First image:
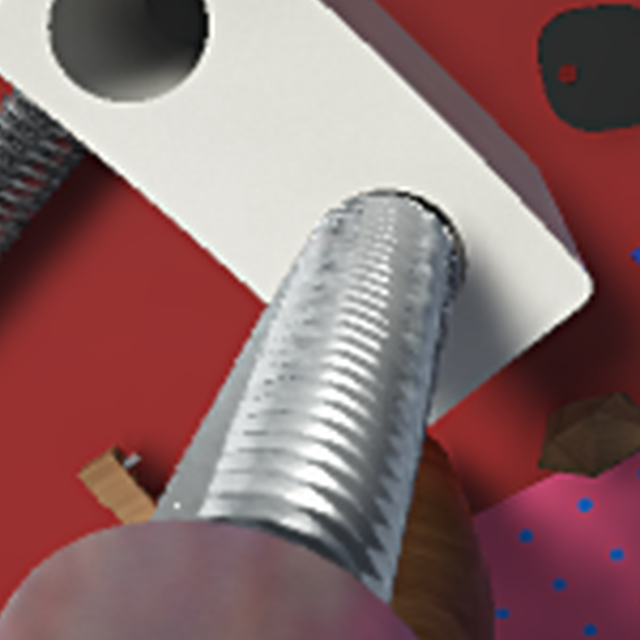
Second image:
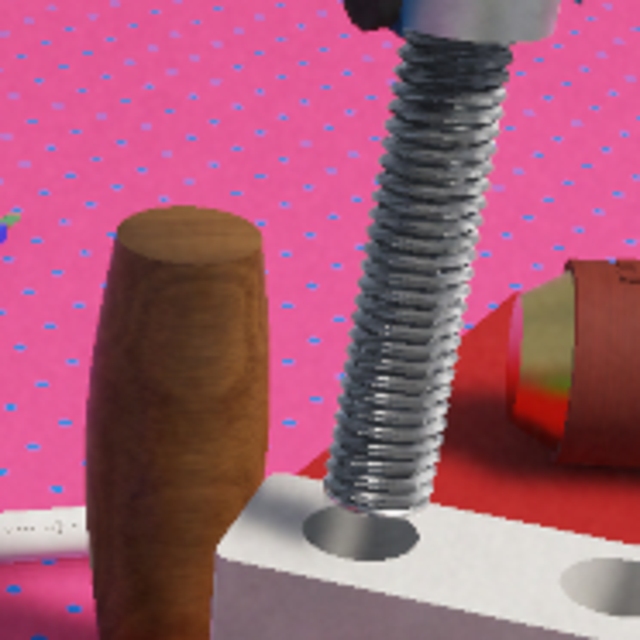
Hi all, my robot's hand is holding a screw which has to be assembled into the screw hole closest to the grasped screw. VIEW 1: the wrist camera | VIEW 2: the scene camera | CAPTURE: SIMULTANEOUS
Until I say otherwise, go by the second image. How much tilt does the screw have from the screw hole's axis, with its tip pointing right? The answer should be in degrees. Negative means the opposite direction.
-4

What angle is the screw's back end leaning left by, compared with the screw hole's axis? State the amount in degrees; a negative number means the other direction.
-4

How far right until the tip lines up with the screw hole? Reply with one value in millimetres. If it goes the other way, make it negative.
-2

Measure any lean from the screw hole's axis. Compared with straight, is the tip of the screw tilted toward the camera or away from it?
The tip is tilted 5° toward the camera.

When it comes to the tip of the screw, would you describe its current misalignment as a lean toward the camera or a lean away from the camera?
Toward

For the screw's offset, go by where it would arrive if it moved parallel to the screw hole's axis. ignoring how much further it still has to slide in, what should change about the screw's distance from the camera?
make it farther

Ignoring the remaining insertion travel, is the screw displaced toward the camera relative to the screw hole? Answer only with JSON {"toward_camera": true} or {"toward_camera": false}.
{"toward_camera": true}
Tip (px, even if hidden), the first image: (383, 261)
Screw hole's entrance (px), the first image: (388, 263)
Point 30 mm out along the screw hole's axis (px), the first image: (383, 340)
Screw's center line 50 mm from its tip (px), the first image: (316, 438)
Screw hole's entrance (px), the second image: (360, 532)
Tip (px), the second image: (375, 497)
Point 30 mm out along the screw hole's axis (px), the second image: (375, 386)
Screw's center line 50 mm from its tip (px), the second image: (422, 236)
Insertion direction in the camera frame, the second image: [-0.02, 0.85, 0.52]
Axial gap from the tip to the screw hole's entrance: 9 mm
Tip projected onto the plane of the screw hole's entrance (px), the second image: (371, 539)
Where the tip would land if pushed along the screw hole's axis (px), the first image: (384, 243)

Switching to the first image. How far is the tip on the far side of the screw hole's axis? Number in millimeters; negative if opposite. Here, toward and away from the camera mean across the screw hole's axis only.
-3

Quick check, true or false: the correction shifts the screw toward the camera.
False
